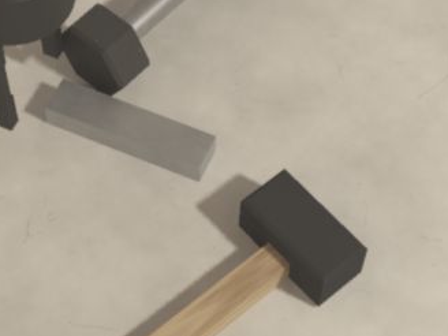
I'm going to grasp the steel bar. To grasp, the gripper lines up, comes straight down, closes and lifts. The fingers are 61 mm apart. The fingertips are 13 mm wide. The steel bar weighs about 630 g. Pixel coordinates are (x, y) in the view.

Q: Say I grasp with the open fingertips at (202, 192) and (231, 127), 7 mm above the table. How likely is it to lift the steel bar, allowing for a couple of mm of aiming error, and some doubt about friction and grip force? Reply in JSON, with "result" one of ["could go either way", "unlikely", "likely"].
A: {"result": "could go either way"}
